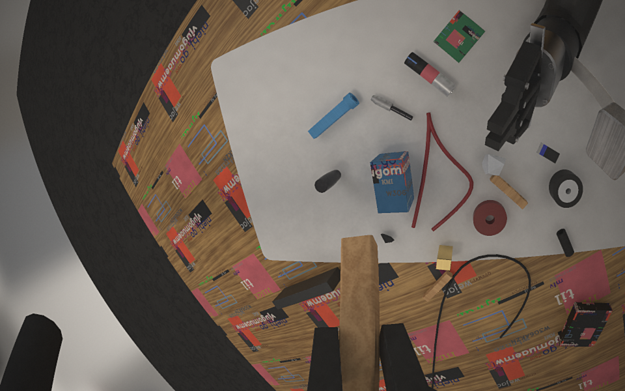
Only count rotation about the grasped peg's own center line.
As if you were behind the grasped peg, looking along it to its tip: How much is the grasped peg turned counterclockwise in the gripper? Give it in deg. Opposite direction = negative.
+20.1
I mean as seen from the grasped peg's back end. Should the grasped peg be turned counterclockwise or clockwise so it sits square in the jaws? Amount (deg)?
20.1° clockwise
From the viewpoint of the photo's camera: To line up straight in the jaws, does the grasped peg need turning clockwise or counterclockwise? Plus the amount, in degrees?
20.1° clockwise
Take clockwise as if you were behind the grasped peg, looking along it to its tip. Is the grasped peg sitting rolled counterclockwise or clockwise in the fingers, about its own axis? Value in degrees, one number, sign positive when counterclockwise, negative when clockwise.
+20.1
